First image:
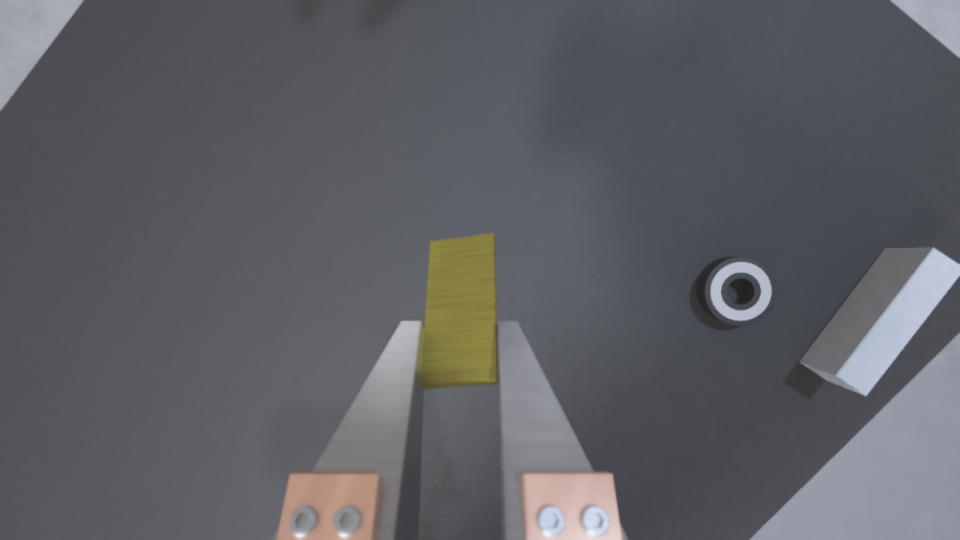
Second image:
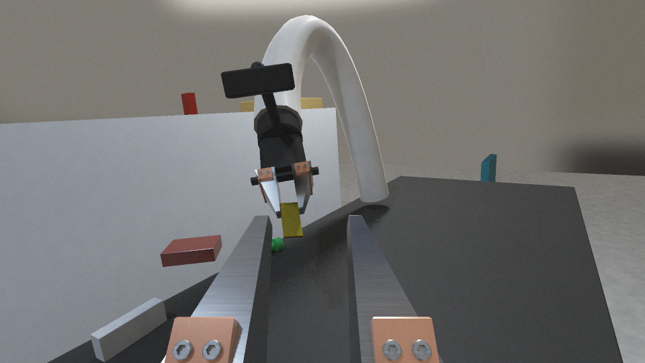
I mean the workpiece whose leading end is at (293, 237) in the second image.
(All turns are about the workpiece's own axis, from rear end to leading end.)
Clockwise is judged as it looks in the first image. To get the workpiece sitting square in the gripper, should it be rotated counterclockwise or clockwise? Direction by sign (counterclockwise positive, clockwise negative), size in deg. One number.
-12

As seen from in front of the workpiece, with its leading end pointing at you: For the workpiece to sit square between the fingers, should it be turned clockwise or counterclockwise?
counterclockwise

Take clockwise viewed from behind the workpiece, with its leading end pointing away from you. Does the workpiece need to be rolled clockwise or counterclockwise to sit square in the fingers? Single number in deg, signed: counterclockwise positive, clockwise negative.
-12

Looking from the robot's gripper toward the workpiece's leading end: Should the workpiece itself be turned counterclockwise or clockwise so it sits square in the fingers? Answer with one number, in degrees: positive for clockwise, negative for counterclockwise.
12
